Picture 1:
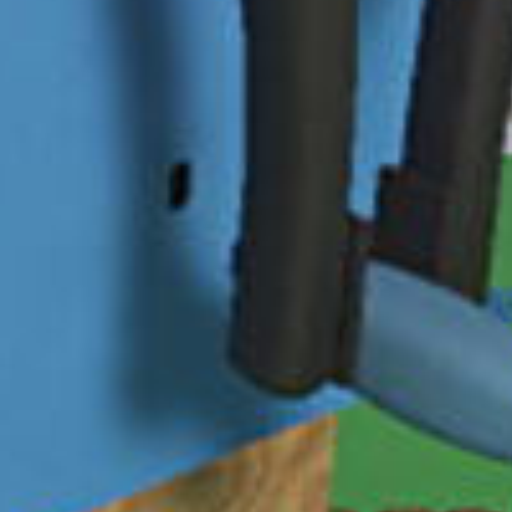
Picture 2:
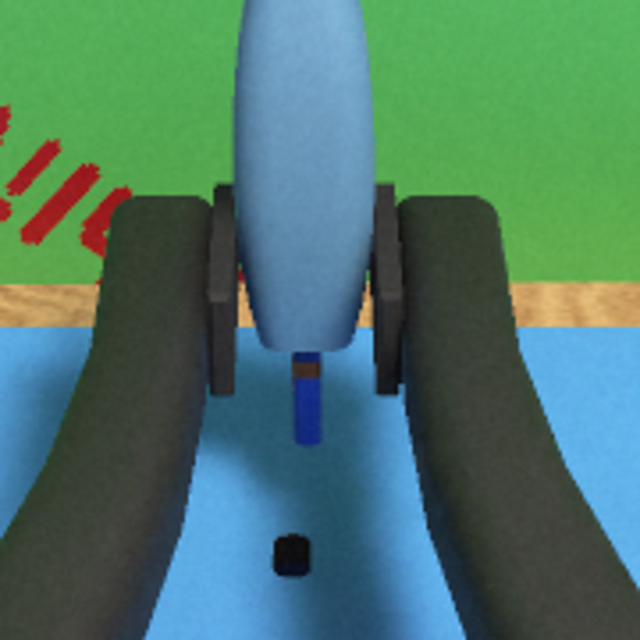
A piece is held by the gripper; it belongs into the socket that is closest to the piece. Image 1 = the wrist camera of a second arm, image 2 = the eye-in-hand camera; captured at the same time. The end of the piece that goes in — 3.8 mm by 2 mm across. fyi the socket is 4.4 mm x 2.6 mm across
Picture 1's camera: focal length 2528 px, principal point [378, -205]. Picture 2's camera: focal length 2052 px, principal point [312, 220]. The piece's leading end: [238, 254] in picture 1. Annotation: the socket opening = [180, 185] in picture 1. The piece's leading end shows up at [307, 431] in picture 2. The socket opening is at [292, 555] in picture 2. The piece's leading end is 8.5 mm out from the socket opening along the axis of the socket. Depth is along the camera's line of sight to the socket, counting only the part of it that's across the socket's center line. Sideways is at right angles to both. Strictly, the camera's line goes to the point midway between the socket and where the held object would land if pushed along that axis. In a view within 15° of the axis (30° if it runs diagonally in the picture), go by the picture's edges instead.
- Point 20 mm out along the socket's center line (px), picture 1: [349, 253]
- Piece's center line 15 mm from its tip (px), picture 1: [368, 325]
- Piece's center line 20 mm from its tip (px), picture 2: [304, 174]
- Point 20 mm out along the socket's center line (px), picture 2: [291, 326]
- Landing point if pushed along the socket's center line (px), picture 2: [307, 523]
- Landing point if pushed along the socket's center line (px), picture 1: [169, 226]

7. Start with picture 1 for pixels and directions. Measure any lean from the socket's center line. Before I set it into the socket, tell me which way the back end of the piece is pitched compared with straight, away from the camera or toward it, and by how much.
Away from the camera by 3.3°

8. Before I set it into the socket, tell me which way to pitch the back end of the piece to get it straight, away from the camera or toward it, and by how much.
Toward the camera by 3.3°

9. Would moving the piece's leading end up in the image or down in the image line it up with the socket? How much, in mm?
Up, 3.6 mm

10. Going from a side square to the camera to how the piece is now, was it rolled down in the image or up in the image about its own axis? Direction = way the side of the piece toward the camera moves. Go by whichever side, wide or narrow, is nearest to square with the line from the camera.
Down

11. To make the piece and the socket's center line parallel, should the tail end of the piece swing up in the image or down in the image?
Up

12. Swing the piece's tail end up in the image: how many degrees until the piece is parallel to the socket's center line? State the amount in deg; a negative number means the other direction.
4.7

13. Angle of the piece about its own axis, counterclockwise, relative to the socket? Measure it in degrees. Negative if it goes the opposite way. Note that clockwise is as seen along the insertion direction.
0.0
